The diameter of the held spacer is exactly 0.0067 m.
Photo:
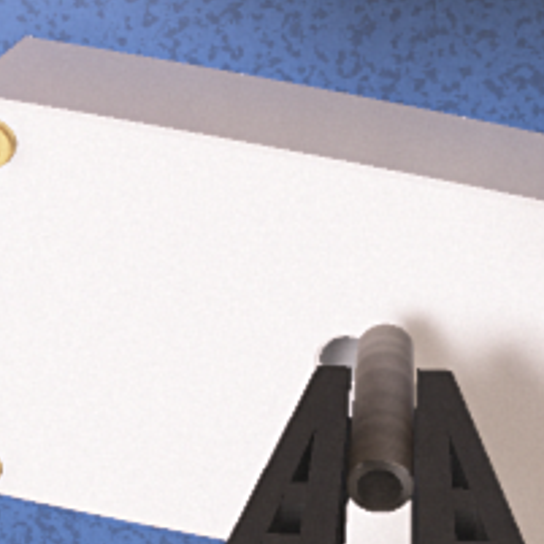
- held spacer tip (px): (385, 348)
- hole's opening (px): (346, 362)
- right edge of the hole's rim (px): (373, 364)
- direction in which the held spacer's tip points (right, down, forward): [0.02, -0.46, 0.89]
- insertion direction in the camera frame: [0.02, -0.45, 0.89]
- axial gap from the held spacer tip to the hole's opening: 12 mm
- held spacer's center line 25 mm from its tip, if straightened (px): (380, 473)
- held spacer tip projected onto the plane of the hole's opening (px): (387, 301)
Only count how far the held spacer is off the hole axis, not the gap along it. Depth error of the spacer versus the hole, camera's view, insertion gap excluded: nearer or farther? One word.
nearer
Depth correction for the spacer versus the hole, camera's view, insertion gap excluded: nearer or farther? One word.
farther
